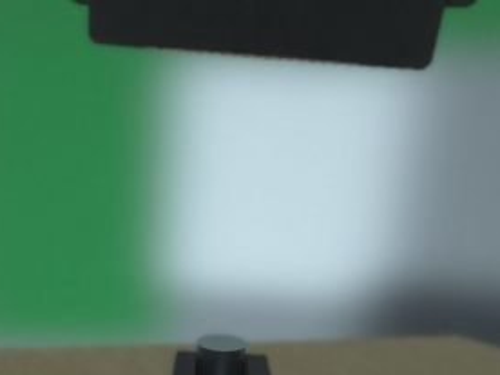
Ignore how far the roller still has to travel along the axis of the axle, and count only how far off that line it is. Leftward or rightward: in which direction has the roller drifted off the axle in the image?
Rightward

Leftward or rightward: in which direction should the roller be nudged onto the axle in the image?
Leftward

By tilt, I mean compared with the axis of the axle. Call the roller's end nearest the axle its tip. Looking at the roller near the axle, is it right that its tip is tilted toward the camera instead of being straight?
No

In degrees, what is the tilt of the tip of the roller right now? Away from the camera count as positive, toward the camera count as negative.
+1.5°

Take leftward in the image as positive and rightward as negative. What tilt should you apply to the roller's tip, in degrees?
-2.8°

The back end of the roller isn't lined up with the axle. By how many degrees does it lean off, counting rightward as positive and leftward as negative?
+2.8°

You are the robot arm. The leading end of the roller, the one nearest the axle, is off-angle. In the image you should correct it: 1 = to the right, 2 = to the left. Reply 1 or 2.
1
